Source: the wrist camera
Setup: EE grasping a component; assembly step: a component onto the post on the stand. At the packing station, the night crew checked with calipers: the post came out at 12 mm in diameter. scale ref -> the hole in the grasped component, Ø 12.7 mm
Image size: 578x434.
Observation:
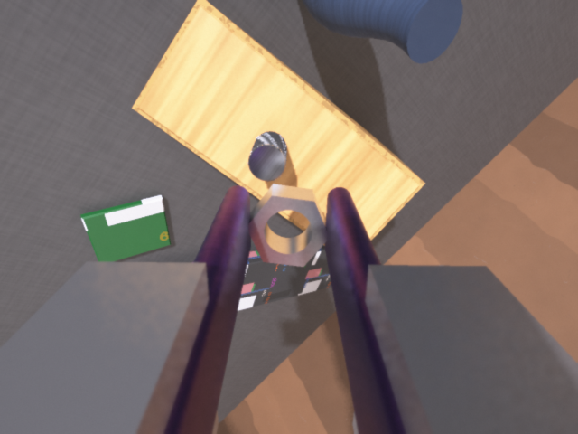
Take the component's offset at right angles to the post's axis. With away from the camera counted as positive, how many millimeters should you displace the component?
-12 mm
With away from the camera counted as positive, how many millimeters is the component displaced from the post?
12 mm
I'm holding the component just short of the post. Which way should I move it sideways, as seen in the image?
Left.
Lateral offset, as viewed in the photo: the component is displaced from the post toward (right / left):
Right
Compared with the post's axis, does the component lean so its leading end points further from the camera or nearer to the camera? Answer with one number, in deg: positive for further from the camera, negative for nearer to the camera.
0
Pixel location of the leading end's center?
(288, 217)
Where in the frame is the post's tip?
(267, 163)
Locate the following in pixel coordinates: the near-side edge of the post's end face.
(268, 144)
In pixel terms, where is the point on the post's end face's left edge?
(248, 161)
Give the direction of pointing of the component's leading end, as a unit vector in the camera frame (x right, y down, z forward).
[-0.01, -0.37, 0.93]
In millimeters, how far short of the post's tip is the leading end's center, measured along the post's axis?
12 mm
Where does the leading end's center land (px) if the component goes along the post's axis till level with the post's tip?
(288, 203)
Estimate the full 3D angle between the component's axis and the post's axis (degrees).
1
